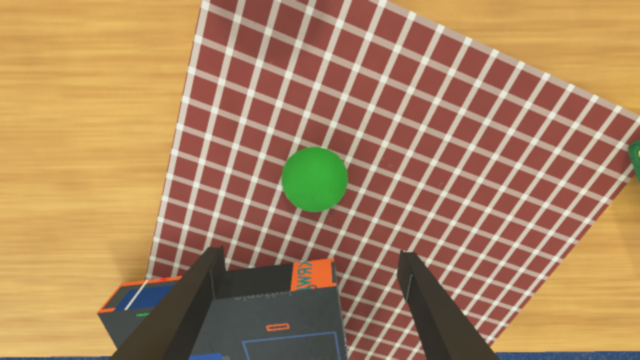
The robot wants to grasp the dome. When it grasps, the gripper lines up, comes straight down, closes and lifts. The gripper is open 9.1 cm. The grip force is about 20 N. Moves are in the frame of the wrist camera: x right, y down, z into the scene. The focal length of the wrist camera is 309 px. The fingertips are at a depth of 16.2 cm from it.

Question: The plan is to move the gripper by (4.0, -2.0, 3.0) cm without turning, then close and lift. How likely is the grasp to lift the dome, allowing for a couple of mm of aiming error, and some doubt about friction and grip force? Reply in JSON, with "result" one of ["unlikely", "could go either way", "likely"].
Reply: {"result": "unlikely"}
